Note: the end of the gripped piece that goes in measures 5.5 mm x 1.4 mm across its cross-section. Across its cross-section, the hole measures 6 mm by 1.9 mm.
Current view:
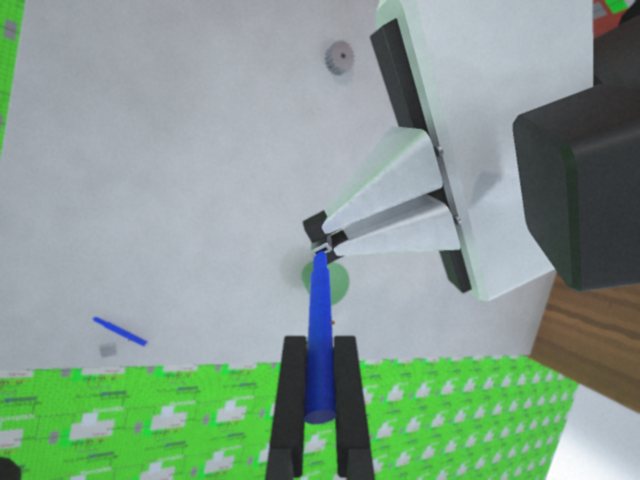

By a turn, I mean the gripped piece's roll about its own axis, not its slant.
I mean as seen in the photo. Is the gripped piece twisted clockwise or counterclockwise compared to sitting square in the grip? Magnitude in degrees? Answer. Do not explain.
29° counterclockwise
